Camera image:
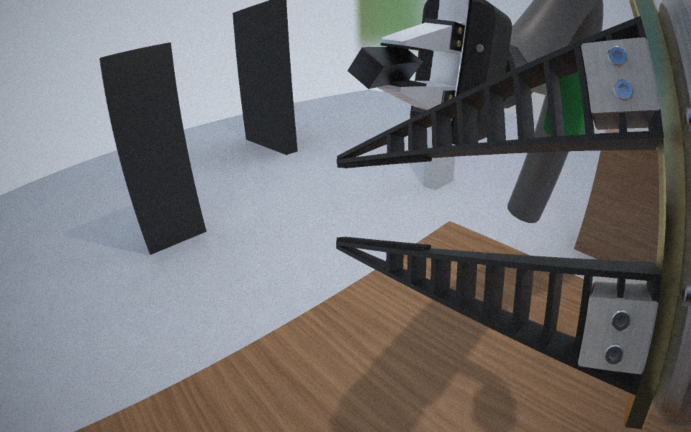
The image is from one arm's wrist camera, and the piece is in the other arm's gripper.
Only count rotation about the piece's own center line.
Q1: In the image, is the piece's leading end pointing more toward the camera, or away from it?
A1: Toward
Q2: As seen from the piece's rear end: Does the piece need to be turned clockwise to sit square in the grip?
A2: Yes
